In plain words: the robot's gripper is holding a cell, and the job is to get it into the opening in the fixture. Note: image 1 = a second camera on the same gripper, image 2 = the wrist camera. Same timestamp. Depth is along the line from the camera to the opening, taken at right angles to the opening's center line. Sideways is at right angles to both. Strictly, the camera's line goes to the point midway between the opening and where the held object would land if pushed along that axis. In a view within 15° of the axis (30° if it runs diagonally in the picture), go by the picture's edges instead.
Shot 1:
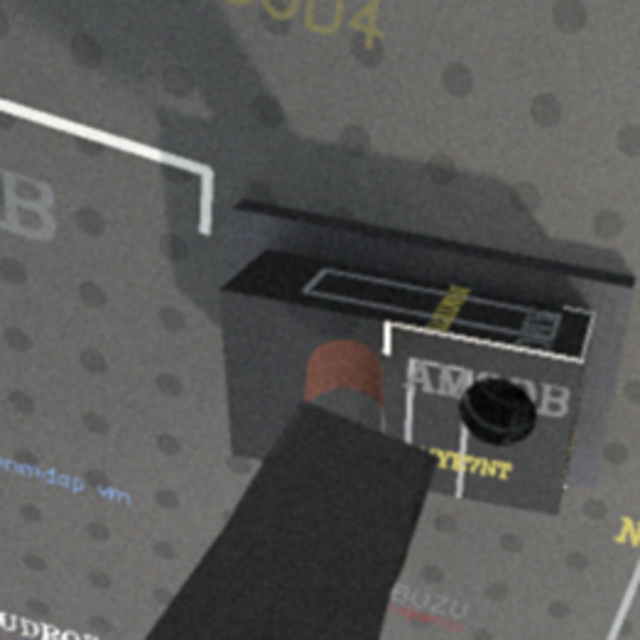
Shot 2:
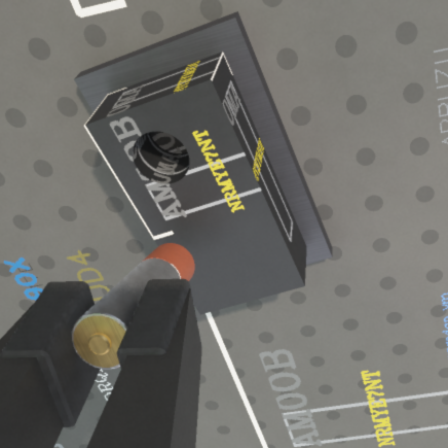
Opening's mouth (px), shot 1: [497, 412]
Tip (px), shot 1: [344, 369]
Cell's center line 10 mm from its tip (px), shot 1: [344, 409]
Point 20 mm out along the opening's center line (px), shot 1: [470, 481]
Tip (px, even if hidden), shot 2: [172, 264]
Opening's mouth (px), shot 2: [161, 158]
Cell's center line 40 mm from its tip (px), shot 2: [110, 332]
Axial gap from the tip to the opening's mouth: 7.8 mm
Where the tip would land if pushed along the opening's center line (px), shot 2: [179, 245]
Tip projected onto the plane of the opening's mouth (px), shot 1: [361, 346]

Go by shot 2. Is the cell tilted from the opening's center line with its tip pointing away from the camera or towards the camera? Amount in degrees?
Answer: Away, 16 degrees

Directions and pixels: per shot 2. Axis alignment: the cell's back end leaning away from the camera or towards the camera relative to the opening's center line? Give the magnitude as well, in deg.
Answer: Towards, 16 degrees

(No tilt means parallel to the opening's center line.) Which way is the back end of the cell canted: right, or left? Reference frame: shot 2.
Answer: It's canted left.

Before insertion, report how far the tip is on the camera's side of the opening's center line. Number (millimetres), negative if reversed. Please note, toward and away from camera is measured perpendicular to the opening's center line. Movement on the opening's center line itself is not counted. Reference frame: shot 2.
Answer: -20.2

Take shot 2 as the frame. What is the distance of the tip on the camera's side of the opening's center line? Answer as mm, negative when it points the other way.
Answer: -20.2

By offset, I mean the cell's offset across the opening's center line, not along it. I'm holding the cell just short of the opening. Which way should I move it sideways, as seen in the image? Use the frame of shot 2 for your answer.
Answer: Left.

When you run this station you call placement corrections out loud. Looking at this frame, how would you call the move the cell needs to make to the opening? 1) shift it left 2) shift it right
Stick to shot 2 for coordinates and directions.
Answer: 1

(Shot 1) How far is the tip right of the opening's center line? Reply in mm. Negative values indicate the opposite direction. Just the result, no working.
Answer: -22.9

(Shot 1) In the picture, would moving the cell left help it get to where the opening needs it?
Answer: No
